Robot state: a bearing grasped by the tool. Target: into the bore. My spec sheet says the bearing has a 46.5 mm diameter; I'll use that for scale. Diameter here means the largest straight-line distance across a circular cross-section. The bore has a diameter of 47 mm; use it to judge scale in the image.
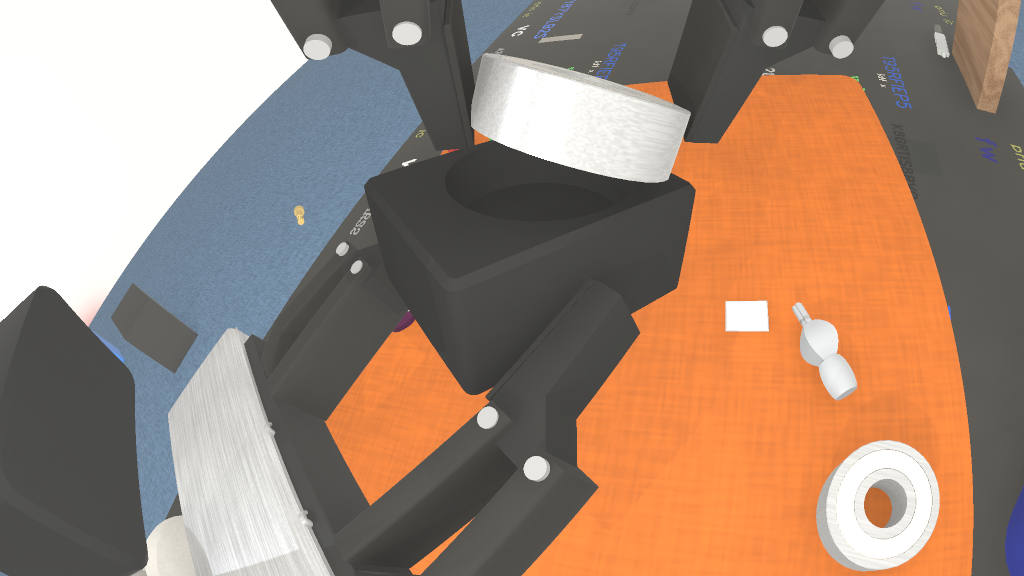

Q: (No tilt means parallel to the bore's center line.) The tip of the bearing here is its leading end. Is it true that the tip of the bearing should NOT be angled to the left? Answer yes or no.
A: yes
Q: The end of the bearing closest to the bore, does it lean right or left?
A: It leans left.
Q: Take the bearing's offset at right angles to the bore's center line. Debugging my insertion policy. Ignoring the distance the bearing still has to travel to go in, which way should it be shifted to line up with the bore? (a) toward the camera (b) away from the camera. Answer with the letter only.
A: b
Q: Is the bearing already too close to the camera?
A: Yes
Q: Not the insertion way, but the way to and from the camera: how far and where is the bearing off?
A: 6.2 mm too close to the camera
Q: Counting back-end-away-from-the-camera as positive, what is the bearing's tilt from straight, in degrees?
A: 10.6 degrees
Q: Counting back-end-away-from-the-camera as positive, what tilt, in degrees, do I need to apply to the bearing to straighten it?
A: -10.6 degrees
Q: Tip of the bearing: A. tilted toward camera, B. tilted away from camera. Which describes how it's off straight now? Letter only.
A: A
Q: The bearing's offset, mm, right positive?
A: 7.3 mm
